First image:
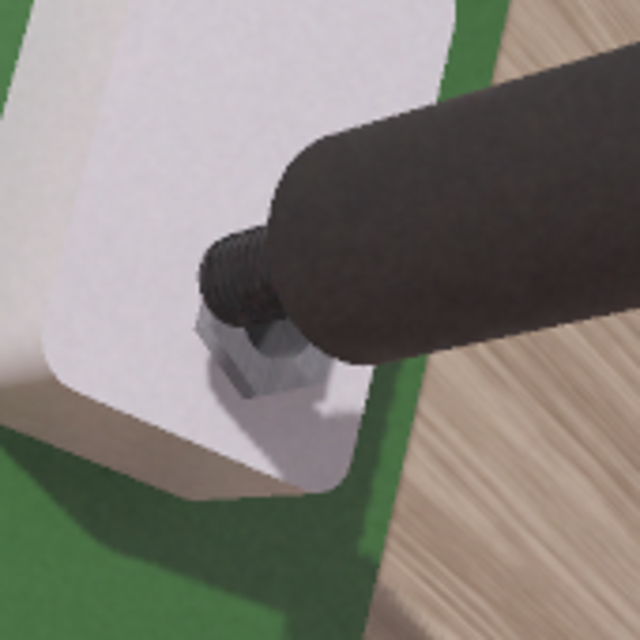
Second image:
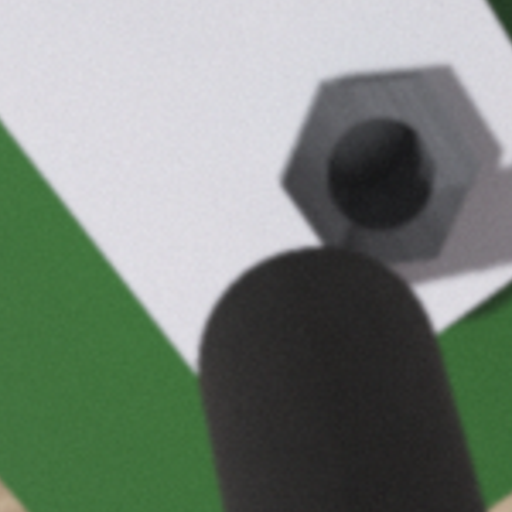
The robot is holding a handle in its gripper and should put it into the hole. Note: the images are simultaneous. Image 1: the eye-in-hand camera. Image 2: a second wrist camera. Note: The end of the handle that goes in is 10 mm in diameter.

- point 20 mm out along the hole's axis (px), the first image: [398, 288]

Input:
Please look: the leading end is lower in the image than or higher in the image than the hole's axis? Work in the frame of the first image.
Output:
higher

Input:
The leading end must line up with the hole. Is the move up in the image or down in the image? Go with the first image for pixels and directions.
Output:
down
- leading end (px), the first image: [234, 282]
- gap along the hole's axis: 9.1 mm
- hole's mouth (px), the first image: [279, 313]
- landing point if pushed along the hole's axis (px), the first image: [185, 294]
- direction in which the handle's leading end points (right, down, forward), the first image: [-0.52, -0.03, 0.85]
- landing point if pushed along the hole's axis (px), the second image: [294, 276]

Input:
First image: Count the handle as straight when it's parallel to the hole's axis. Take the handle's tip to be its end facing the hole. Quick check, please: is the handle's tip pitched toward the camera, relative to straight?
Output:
No
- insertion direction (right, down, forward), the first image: [-0.56, -0.02, 0.83]
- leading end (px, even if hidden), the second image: [302, 299]
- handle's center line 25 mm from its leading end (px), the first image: [388, 242]
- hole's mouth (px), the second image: [381, 175]

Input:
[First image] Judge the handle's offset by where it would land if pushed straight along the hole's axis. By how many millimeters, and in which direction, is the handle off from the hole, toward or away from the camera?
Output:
12.6 mm toward the camera

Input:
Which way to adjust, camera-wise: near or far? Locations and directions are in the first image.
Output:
Far.

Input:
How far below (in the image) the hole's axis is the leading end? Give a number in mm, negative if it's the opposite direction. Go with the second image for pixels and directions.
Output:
9.7

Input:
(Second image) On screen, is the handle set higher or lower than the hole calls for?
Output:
lower
